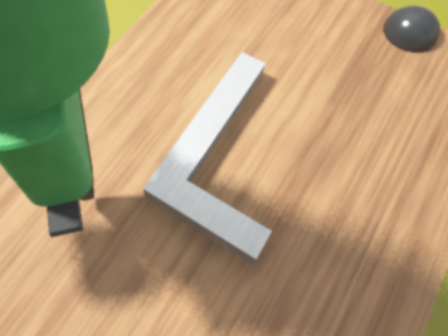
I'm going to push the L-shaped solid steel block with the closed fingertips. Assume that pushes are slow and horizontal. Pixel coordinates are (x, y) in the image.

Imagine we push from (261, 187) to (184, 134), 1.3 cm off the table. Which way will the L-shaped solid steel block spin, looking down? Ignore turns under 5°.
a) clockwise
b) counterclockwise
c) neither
c
